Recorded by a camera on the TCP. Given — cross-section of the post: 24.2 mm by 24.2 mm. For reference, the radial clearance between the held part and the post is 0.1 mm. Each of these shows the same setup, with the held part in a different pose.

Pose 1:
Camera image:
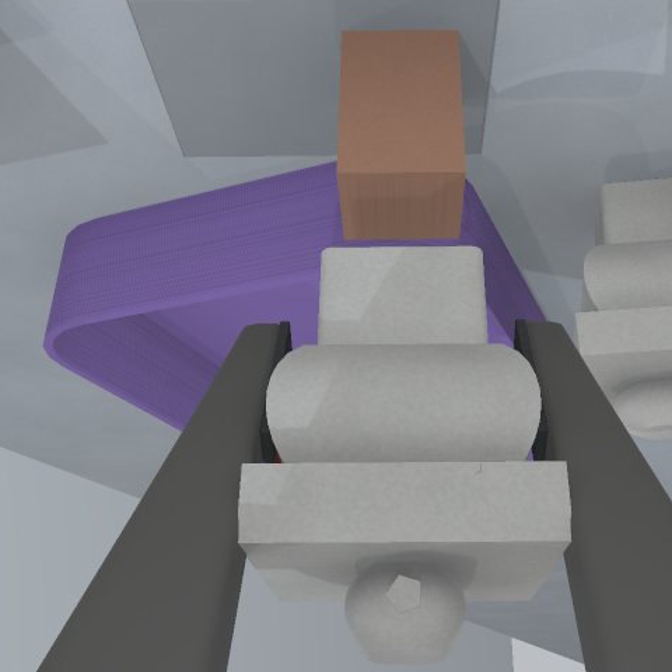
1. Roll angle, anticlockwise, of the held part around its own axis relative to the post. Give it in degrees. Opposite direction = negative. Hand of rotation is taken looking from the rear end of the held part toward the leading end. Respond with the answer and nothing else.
0
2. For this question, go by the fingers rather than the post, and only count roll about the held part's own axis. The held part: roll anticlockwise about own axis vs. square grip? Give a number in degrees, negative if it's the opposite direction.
0
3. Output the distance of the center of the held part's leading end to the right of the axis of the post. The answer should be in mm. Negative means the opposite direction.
0.0
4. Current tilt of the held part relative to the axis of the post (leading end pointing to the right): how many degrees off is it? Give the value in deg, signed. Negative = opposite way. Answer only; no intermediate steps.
0
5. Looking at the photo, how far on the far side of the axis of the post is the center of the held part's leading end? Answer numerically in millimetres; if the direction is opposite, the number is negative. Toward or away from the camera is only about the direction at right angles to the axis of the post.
0.0
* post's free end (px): (401, 207)
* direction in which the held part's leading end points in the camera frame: [0.00, -0.86, 0.50]
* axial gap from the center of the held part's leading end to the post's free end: 17.2 mm

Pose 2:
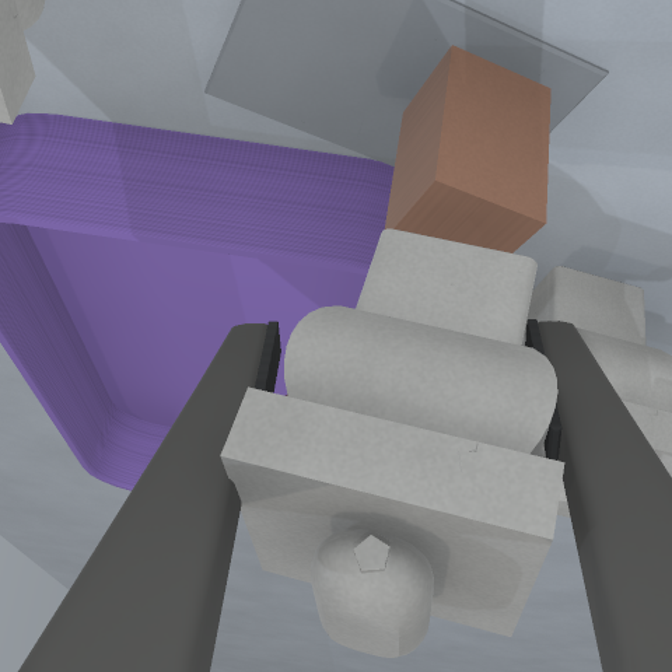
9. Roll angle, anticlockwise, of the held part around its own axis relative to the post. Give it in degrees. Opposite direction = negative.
25
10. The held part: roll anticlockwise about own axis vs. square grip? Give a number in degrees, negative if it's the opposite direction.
-1
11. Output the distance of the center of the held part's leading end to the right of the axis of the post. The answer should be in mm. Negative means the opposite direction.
-0.3
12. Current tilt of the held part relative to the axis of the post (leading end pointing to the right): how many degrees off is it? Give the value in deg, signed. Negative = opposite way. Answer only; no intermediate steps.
7
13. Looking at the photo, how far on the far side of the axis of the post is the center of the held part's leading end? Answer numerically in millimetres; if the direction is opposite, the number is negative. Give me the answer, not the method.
-1.9
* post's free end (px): (461, 232)
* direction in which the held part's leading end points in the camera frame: [0.25, -0.77, 0.58]
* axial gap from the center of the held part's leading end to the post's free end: 14.1 mm

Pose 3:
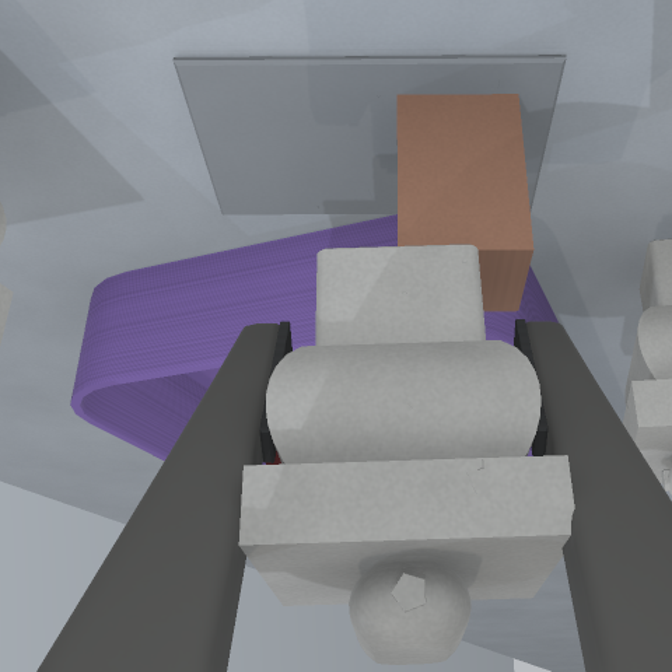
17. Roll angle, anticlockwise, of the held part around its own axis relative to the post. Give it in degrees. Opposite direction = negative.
0
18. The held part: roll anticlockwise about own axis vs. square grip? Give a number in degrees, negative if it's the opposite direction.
0
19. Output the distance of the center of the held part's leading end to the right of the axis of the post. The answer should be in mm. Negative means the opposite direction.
-12.1
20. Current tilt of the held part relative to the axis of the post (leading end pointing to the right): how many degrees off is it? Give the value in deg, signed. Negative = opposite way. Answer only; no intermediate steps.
-1
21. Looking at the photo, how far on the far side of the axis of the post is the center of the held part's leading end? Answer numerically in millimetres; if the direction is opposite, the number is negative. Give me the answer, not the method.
-1.0
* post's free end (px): (461, 282)
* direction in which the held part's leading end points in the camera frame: [-0.03, -0.86, 0.51]
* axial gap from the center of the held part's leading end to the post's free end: 0.5 mm

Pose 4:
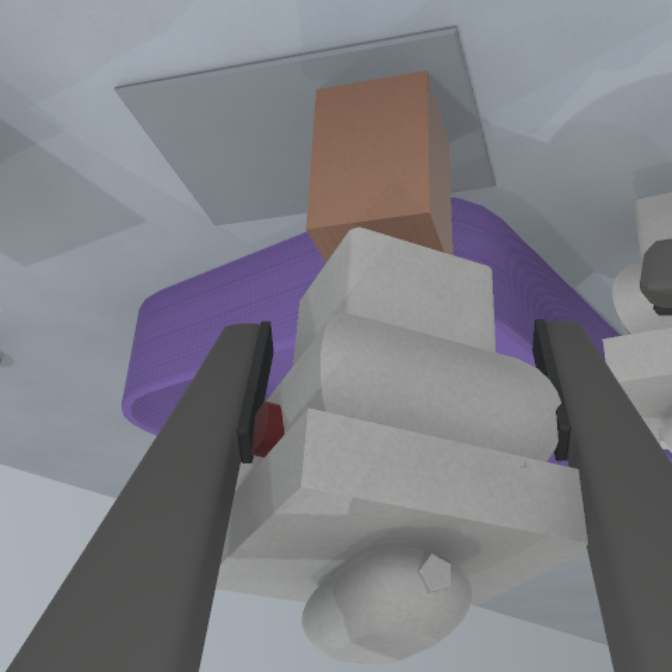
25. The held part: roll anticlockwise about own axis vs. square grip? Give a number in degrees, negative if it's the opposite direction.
-26
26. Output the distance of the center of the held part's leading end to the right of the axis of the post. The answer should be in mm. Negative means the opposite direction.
2.1
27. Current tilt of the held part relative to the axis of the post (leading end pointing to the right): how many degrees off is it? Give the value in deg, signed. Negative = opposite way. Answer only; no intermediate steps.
1
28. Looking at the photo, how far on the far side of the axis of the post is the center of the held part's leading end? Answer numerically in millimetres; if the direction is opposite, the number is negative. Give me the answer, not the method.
-4.0
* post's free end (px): (382, 254)
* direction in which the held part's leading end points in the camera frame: [0.03, -0.80, 0.59]
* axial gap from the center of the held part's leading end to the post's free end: 9.7 mm

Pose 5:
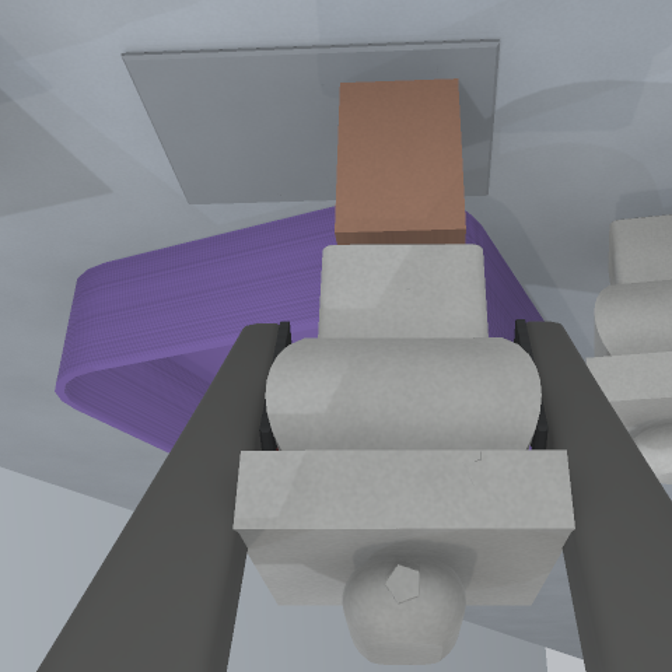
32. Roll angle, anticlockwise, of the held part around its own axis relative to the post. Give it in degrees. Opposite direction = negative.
-2
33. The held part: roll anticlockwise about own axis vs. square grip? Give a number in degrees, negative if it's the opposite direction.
0
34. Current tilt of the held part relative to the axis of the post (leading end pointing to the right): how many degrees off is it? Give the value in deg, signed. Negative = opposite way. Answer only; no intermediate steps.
0
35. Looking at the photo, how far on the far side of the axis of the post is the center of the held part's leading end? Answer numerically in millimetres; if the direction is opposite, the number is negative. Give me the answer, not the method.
-2.7
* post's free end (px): (402, 263)
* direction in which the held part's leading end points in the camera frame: [0.00, -0.84, 0.54]
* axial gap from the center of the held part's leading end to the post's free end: 6.3 mm

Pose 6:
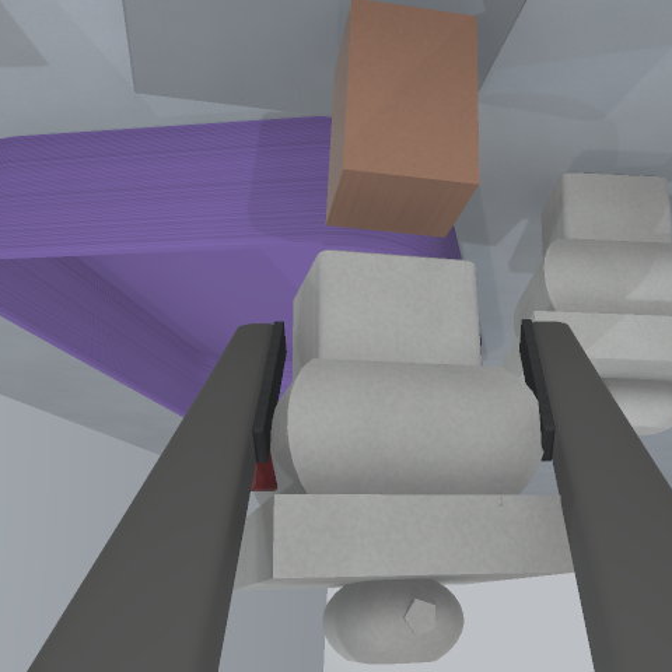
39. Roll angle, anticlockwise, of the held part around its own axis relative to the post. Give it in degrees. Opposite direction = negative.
-5
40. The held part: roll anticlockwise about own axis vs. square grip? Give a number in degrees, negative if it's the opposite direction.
-17
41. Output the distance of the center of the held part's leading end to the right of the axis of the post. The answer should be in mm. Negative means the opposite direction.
-3.1
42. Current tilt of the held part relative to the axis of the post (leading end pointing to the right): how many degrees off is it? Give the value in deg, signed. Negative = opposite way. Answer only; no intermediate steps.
-3
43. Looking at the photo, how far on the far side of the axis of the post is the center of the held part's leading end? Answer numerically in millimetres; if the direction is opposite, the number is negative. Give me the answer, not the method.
6.8
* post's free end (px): (398, 206)
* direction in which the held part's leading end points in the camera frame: [-0.03, -0.93, 0.38]
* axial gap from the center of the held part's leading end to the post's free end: 12.7 mm

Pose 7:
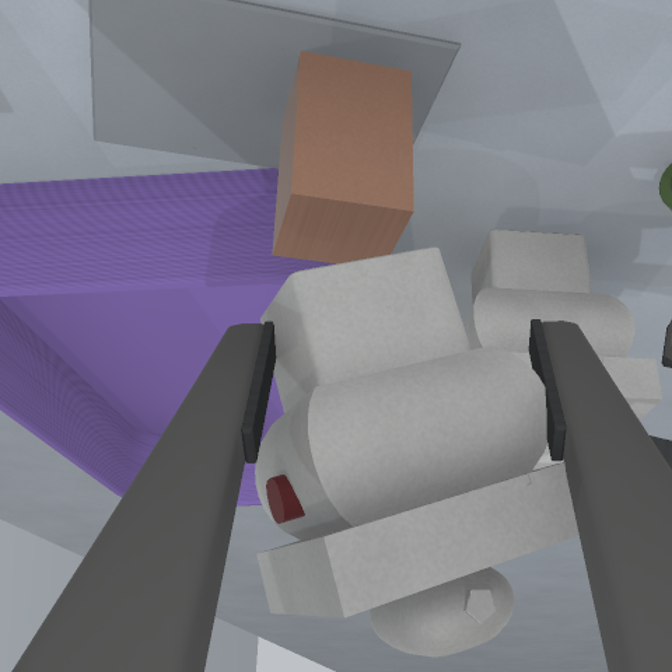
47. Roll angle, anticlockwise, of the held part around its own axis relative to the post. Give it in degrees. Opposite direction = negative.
-2
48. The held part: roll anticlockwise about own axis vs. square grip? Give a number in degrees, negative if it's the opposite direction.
-20
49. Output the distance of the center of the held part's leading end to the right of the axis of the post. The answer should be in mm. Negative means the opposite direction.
1.5
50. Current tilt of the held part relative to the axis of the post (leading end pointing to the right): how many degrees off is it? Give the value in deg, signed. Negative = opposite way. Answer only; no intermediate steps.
-17
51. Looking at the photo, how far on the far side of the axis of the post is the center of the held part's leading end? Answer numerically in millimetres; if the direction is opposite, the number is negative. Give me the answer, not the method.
-8.5
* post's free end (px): (340, 234)
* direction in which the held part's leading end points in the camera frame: [-0.28, -0.92, 0.26]
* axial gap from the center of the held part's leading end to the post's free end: 15.9 mm

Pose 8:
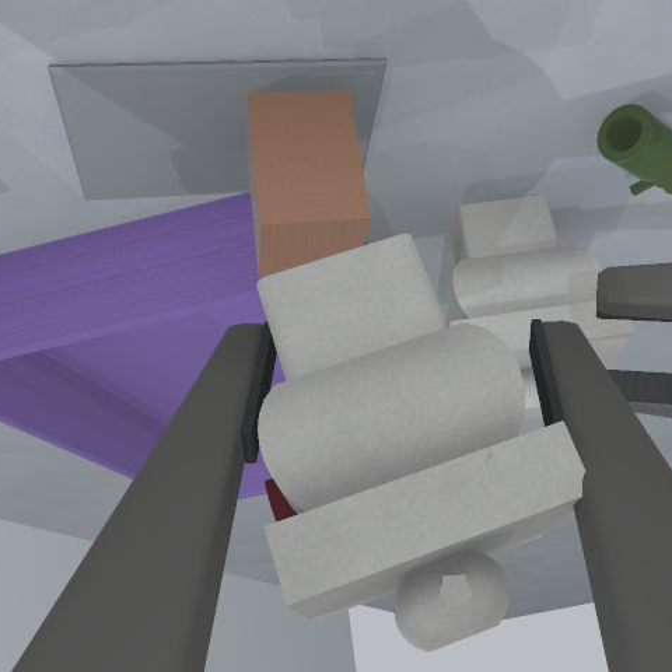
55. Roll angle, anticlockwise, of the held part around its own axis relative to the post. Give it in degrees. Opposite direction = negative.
9
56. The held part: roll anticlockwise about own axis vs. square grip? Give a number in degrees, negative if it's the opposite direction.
-1
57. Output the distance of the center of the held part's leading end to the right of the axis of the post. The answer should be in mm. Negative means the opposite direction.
4.2
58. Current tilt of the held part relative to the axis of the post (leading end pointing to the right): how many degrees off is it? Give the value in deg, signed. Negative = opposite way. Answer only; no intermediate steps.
-10
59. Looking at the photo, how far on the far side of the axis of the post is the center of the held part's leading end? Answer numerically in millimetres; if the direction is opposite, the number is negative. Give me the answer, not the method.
-29.6
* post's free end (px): (312, 248)
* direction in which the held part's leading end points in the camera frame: [-0.33, -0.86, 0.40]
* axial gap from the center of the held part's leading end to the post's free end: 24.8 mm
